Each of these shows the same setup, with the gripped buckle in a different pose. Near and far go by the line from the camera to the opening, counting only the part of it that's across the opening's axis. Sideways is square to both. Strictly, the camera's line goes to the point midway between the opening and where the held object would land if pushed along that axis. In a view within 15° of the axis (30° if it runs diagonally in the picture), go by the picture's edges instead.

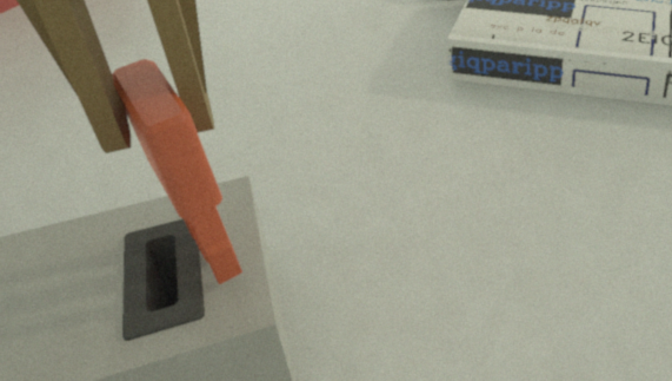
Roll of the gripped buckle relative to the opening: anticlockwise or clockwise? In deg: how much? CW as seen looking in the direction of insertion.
15° anticlockwise
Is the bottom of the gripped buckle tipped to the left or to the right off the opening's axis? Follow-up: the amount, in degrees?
3° right
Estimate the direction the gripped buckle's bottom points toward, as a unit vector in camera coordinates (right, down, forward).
[0.05, 0.79, 0.61]

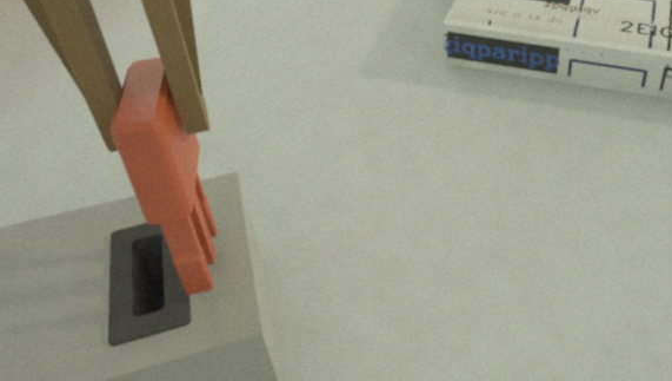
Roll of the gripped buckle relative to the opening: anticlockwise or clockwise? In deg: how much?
6° clockwise
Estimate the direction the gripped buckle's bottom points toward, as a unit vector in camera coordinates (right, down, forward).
[0.02, 0.83, 0.56]

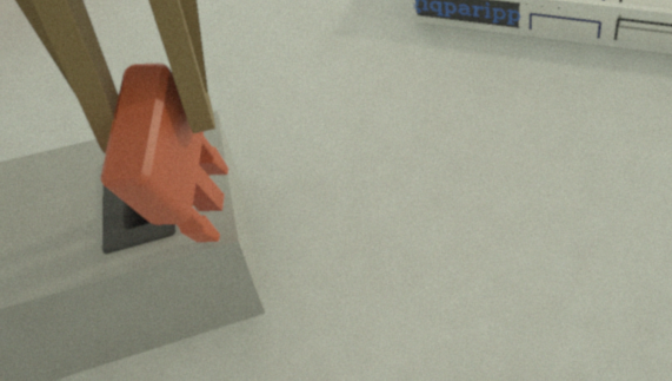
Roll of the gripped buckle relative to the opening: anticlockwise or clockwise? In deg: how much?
19° clockwise
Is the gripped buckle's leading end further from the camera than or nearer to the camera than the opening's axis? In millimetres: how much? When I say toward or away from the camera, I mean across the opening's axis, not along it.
16 mm nearer
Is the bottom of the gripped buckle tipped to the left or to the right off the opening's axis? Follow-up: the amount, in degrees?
10° right
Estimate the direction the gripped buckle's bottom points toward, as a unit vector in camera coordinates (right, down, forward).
[-0.03, 0.46, 0.89]

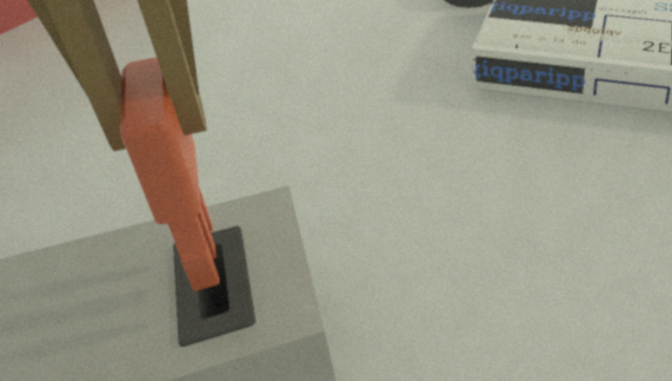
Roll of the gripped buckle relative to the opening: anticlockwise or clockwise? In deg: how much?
0°
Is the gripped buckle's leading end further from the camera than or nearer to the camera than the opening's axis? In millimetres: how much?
0 mm
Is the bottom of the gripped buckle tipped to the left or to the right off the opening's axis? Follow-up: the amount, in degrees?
0°
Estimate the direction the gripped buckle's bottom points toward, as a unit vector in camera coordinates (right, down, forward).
[0.00, 0.80, 0.59]

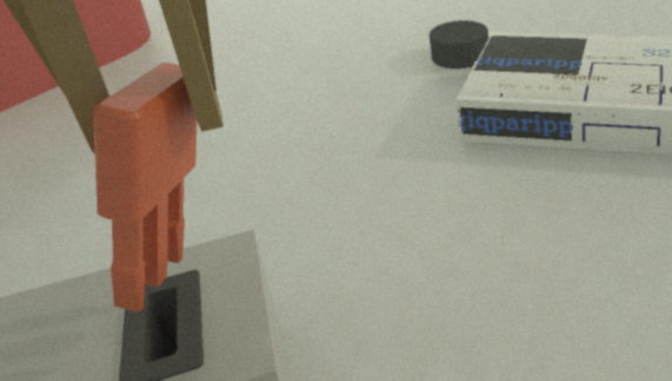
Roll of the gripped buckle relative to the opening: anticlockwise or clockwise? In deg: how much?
27° clockwise
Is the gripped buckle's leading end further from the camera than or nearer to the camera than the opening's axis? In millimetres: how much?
2 mm further
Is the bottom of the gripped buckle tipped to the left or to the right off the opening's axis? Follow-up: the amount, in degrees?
14° left
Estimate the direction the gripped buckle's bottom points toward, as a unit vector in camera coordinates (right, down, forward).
[-0.18, 0.91, 0.38]

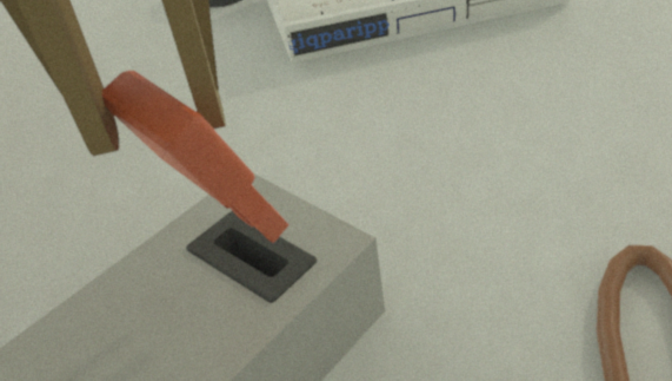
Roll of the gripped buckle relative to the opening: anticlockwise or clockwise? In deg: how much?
5° clockwise
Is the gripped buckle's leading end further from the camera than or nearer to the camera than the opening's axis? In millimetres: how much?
5 mm nearer
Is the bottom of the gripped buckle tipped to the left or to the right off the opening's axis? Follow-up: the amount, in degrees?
17° right
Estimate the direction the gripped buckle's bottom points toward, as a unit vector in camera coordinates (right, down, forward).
[0.18, 0.57, 0.80]

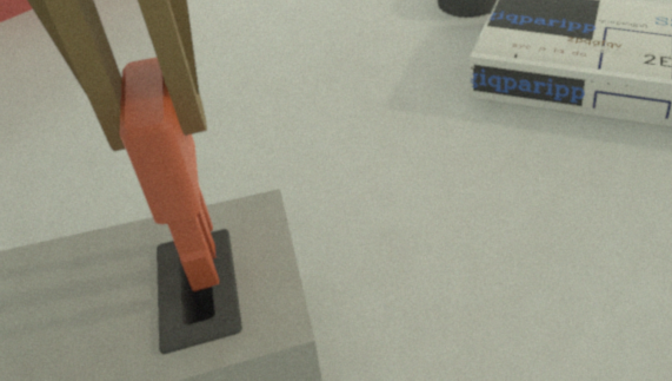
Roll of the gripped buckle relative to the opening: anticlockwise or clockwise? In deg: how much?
0°
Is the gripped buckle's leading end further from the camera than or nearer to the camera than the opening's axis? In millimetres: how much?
5 mm further
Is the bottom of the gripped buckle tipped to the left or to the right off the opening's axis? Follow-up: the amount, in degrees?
3° right
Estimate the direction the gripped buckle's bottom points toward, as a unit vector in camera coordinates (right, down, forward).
[0.00, 0.80, 0.59]

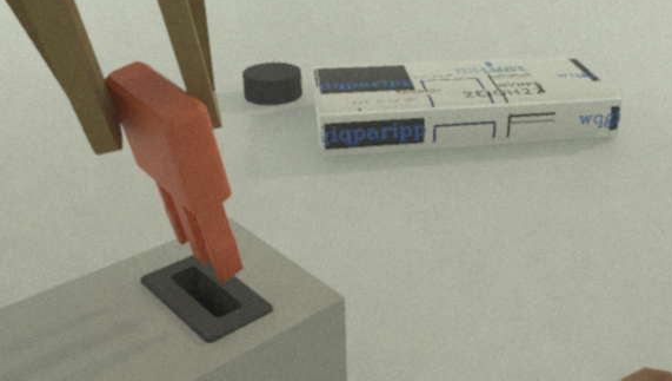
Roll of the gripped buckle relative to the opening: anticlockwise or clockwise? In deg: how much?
1° anticlockwise
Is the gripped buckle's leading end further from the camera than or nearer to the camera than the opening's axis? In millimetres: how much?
1 mm further
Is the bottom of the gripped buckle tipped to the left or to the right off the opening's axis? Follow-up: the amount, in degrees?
9° right
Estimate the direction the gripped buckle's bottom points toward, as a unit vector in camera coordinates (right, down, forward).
[0.00, 0.80, 0.59]
